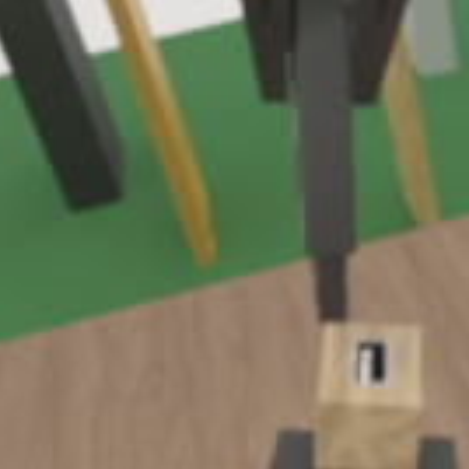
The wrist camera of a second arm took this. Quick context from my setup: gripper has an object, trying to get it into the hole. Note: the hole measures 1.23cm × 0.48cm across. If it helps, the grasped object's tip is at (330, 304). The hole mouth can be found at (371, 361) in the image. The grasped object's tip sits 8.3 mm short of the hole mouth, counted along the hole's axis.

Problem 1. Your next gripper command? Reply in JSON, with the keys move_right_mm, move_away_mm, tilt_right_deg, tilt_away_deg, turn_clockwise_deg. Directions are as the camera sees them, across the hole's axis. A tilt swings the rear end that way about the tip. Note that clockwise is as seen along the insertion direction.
{"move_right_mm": 6.8, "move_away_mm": -3.2, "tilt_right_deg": 4, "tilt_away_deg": 1, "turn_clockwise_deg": 9}
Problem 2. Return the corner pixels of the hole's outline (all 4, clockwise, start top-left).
(357, 340), (387, 342), (385, 384), (354, 382)
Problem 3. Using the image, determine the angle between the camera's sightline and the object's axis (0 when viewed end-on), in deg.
59 deg
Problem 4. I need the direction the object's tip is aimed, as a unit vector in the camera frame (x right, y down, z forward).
[-0.02, 0.84, 0.53]
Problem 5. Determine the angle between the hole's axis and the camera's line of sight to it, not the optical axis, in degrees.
57 deg
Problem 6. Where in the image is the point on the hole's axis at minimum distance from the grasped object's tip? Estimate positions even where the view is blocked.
(373, 317)
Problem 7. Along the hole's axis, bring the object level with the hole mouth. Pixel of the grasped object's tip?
(328, 349)
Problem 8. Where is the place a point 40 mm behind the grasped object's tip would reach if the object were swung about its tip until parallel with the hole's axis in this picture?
(337, 48)
